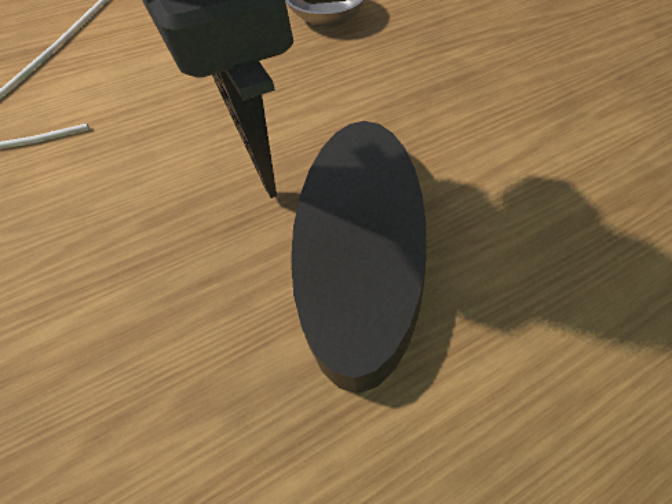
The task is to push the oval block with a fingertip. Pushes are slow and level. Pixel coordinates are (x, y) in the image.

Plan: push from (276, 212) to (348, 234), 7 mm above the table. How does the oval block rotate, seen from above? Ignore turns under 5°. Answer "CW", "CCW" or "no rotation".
no rotation

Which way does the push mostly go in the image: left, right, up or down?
right
